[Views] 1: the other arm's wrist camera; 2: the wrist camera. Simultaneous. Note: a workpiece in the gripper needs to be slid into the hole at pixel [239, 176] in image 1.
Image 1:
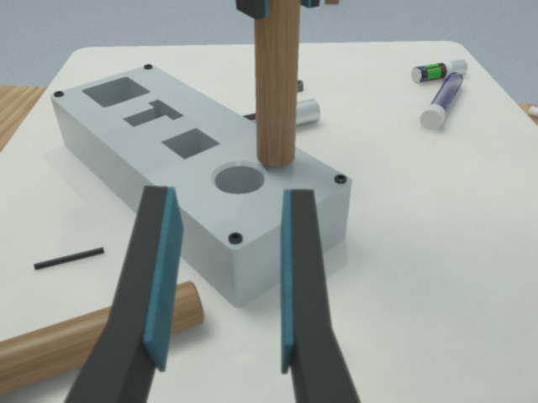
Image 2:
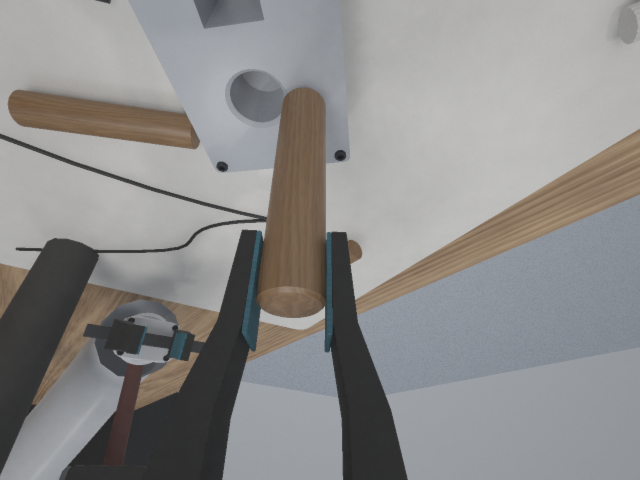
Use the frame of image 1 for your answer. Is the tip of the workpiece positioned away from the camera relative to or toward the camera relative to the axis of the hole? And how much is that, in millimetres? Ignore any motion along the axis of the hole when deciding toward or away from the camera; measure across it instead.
Away, 12 mm
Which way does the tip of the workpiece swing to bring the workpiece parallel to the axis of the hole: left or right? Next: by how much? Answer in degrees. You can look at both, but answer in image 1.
0 degrees
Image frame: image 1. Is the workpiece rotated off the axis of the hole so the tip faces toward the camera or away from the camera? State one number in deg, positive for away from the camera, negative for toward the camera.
0
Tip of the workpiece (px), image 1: (275, 157)
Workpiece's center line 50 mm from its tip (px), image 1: (276, 70)
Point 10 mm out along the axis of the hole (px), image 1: (238, 160)
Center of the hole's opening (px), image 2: (257, 100)
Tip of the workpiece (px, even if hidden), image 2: (304, 106)
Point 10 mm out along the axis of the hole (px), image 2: (254, 112)
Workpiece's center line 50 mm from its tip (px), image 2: (299, 181)
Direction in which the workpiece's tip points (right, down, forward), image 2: [0.01, -0.82, 0.58]
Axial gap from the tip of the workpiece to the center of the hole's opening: 4 mm
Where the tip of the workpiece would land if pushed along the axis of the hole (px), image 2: (304, 102)
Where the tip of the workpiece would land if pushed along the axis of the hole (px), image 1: (275, 163)
